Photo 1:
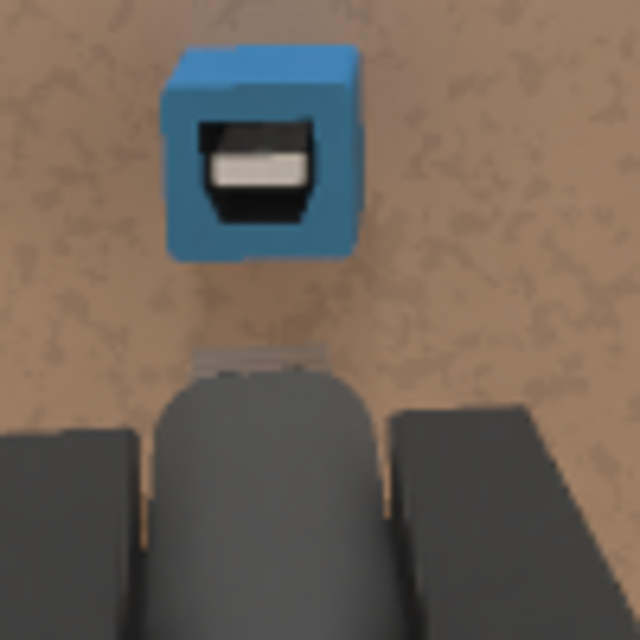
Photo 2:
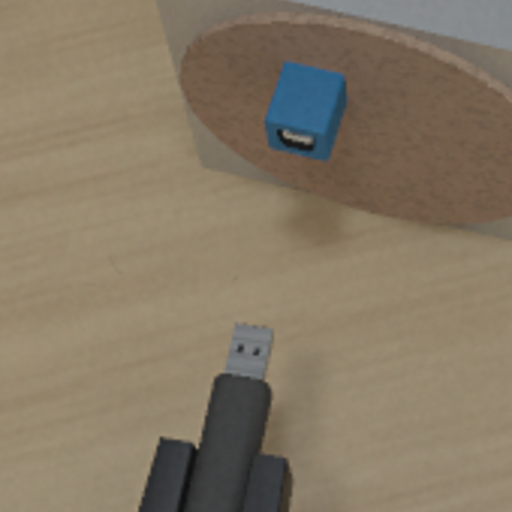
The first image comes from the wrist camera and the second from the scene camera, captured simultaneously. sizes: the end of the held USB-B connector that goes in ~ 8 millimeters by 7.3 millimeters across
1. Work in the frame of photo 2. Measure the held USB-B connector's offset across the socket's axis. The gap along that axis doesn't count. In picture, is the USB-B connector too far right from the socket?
Yes
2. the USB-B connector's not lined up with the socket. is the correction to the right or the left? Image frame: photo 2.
to the left
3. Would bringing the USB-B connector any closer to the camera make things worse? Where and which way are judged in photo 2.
No
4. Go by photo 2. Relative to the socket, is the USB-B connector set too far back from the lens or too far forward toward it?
Too far back from the lens, 3 mm.
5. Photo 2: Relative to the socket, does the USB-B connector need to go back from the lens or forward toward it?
Forward toward the lens, 3 mm.
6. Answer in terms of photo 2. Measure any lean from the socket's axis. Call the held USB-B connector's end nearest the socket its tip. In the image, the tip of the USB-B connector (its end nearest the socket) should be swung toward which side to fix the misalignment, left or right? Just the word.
right
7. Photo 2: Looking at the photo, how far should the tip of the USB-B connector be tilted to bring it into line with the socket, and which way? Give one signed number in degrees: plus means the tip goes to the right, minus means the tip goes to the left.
5°
